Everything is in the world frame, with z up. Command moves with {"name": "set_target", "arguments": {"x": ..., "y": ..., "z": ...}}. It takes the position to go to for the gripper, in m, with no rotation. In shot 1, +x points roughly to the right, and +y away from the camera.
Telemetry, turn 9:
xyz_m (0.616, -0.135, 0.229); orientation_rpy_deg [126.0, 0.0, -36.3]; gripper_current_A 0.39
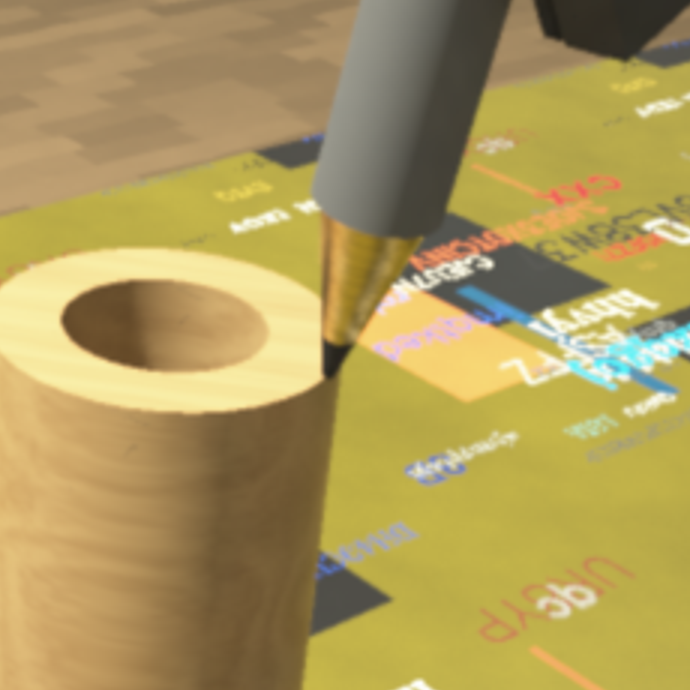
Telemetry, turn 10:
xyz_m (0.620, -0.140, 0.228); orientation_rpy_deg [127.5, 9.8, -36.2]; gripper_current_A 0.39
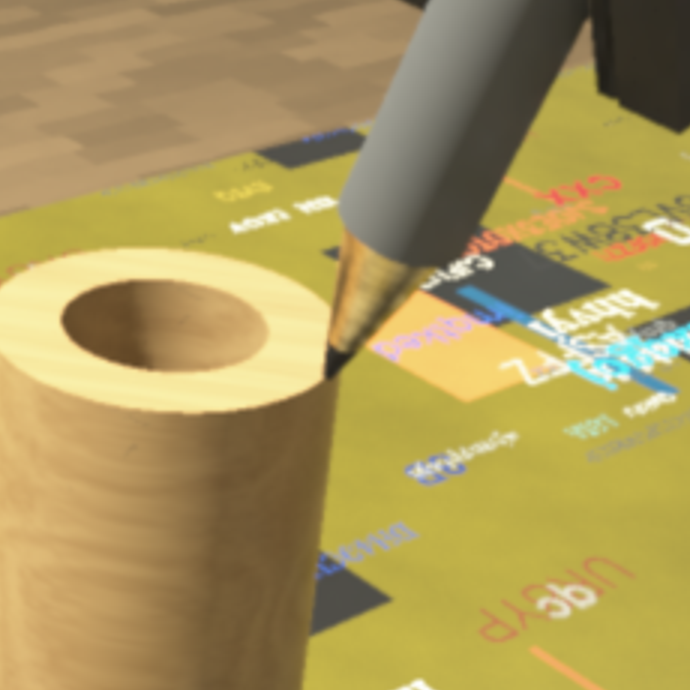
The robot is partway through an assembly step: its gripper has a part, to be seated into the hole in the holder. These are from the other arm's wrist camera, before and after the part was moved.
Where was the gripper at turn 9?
(0.616, -0.135, 0.229)
